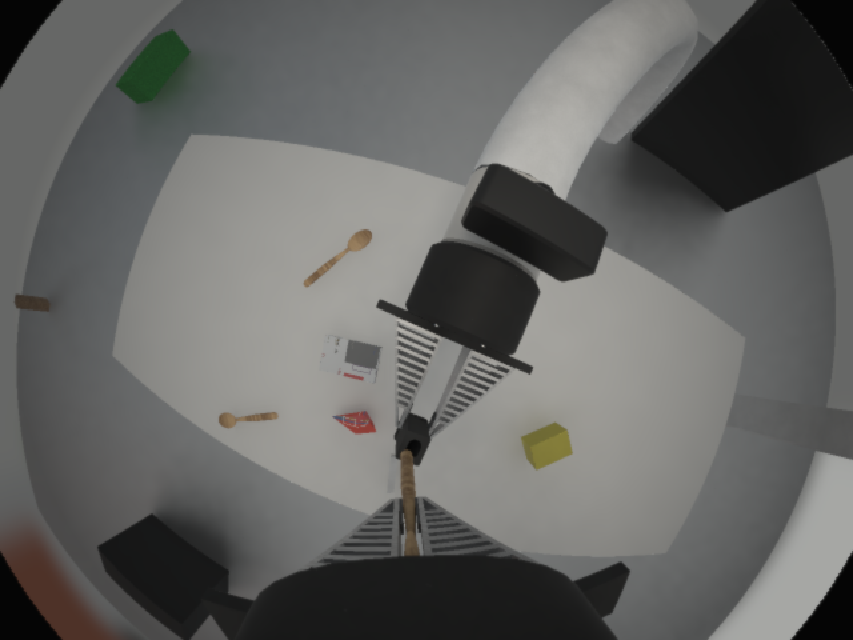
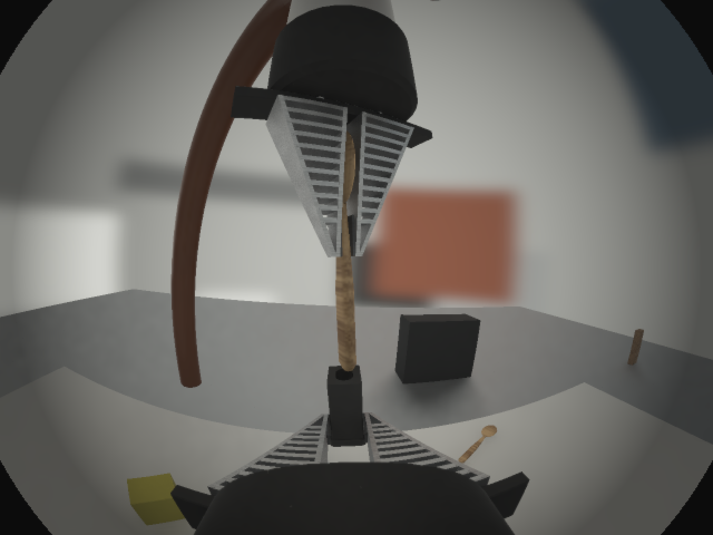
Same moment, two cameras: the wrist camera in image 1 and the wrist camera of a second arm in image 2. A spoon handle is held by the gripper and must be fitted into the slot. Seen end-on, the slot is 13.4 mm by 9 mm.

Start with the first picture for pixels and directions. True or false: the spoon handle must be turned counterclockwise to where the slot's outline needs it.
False
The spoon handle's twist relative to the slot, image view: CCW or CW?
CCW
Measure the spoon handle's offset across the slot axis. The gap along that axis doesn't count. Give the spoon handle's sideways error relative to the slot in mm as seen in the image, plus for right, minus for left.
-5 mm
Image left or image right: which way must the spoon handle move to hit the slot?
Image right
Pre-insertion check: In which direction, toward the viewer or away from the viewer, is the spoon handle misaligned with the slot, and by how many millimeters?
Away from the viewer, 5 mm
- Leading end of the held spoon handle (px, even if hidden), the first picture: (406, 455)
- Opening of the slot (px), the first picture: (413, 448)
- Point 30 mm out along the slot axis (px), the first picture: (415, 469)
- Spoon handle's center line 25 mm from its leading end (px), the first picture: (407, 473)
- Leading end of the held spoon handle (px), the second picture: (347, 368)
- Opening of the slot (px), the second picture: (344, 374)
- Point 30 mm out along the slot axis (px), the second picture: (341, 319)
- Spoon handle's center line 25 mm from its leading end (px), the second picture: (345, 325)
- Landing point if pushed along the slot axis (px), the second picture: (347, 368)
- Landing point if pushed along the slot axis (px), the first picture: (406, 455)
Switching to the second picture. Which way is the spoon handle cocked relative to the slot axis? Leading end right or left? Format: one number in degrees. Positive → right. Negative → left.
0
